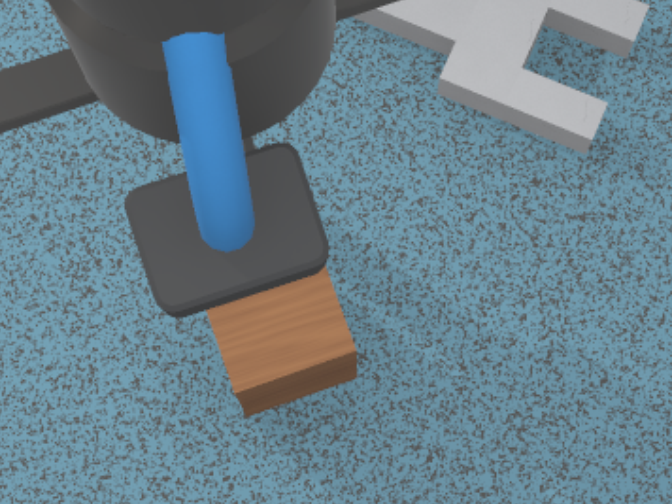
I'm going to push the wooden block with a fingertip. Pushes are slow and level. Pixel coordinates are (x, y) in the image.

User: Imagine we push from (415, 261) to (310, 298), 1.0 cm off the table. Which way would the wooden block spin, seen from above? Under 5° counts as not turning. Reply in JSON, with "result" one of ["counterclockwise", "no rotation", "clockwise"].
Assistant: {"result": "counterclockwise"}
